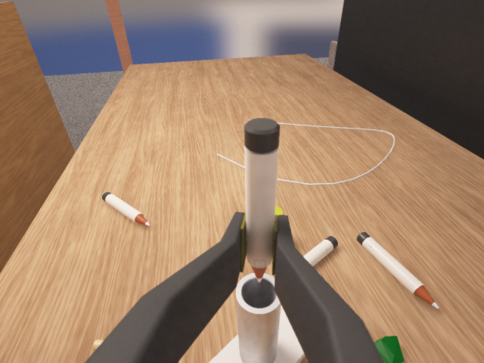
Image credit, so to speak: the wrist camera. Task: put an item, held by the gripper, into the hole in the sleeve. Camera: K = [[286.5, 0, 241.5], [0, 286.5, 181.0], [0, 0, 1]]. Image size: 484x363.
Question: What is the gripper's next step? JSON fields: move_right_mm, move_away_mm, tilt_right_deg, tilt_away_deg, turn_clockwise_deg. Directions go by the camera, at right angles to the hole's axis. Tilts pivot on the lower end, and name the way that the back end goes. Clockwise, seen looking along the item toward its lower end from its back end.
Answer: {"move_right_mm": 0.0, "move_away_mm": 6.3, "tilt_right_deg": 0, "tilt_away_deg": 0, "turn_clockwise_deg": 0}
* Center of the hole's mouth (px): (258, 291)
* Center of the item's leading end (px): (259, 281)
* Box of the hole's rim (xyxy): [242, 277, 275, 307]
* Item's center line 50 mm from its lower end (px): (260, 208)
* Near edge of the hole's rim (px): (258, 307)
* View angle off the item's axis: 36°
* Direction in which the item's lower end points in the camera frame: [0.02, 0.82, 0.58]
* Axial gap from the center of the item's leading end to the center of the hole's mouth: 18.6 mm
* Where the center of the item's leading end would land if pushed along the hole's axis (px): (258, 301)
